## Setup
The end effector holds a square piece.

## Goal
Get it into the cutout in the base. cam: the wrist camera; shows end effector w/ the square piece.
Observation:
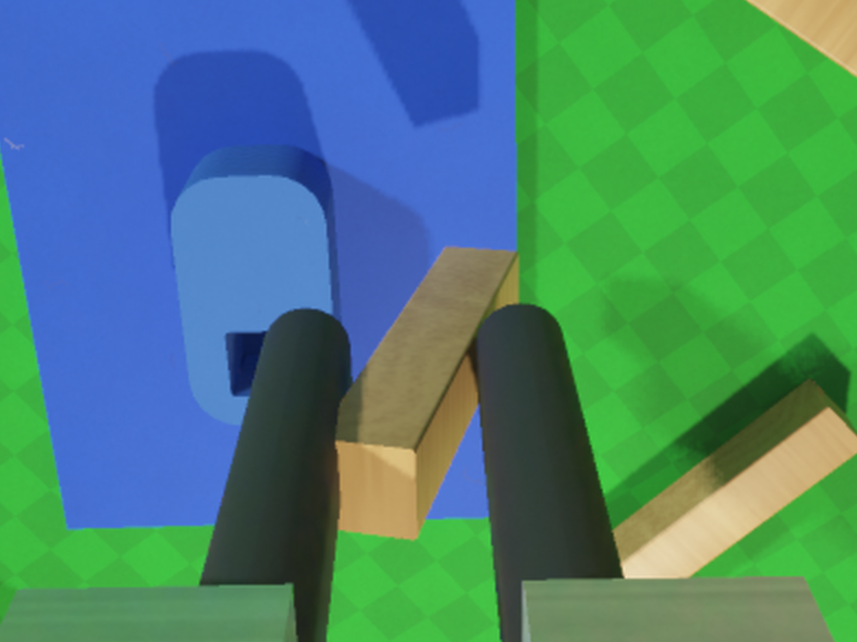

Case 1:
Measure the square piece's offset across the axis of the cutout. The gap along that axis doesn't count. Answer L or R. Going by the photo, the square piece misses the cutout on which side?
R

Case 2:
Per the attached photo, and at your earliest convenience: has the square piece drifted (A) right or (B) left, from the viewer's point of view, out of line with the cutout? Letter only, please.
A

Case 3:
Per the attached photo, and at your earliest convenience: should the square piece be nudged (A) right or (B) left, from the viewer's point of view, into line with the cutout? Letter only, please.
B

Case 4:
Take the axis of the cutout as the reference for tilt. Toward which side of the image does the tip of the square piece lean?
Right

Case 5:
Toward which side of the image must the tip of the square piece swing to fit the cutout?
Left

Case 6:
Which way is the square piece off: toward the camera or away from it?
Toward the camera, 19.9 mm.

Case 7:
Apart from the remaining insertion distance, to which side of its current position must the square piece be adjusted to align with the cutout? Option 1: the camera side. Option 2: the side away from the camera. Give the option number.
2

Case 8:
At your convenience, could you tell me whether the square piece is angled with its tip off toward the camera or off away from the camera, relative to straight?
Toward

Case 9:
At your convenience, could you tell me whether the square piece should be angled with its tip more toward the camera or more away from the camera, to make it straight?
Away
